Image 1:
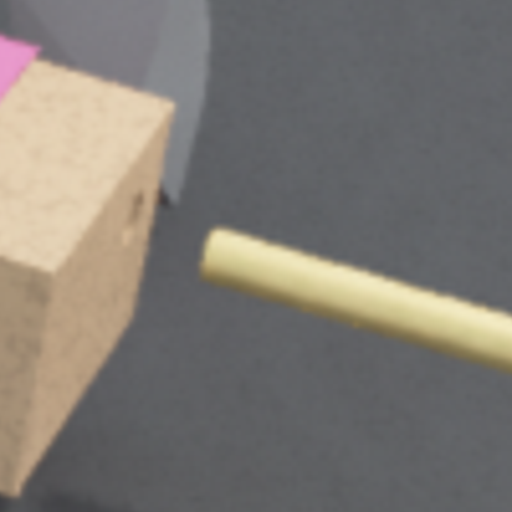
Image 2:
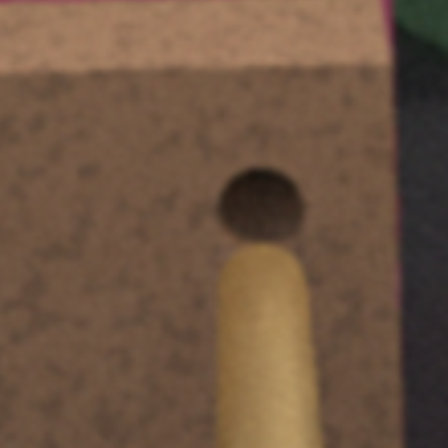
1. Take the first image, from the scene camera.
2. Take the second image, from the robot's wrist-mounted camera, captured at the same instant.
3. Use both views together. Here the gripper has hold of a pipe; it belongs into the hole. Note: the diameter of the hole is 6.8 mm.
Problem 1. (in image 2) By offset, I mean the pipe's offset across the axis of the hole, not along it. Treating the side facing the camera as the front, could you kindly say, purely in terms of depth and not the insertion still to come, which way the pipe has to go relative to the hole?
Toward the front

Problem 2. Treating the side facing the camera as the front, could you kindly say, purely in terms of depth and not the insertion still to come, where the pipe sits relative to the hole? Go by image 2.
Behind it

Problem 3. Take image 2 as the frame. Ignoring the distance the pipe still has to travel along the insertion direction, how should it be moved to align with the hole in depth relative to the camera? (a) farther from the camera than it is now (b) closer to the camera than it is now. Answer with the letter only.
b

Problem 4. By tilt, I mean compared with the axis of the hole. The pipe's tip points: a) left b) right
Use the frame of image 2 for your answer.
a
